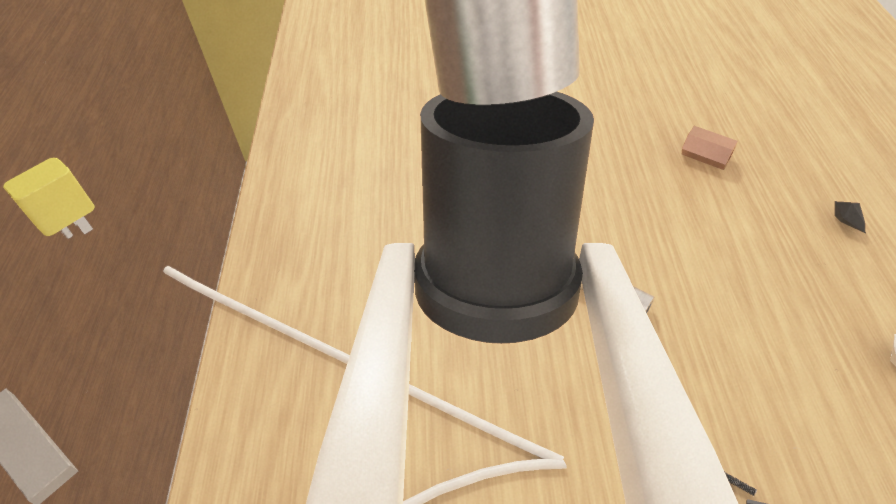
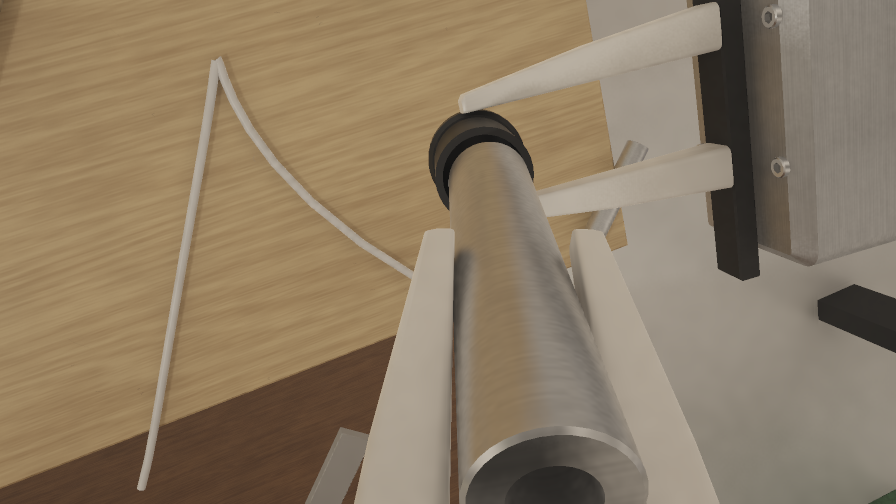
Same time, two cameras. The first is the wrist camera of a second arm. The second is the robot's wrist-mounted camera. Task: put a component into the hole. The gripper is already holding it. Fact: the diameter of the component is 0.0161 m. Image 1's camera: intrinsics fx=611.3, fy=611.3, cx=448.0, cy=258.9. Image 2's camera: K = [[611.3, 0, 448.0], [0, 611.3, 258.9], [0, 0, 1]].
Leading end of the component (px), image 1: x=508, y=79
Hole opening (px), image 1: x=506, y=113
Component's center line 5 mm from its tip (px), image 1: x=503, y=34
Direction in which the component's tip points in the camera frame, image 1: [0.15, 0.83, 0.54]
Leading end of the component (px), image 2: x=488, y=180
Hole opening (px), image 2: x=484, y=177
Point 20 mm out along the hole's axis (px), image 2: x=494, y=197
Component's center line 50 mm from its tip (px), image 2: x=515, y=314
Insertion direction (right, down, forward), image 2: [-0.03, -0.31, 0.95]
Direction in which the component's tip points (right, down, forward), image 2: [-0.01, -0.45, 0.89]
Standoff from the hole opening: 4 mm
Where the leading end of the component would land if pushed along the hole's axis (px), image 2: x=486, y=176
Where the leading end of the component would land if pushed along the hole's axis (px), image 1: x=505, y=115

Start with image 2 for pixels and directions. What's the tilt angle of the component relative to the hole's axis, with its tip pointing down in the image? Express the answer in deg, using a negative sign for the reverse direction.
-8.8

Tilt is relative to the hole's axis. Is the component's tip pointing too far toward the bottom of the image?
No

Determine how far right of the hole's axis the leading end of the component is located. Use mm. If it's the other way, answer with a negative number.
0

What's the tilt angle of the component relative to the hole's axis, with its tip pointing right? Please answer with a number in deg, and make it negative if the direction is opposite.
0.9

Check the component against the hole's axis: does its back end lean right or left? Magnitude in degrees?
Left, 0.9°

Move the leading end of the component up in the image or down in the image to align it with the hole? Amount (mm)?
0 mm

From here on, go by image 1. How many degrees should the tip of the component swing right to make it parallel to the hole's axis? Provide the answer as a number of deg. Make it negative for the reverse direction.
-8.6

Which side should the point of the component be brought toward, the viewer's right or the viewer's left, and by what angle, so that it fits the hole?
The viewer's left, 8.6°
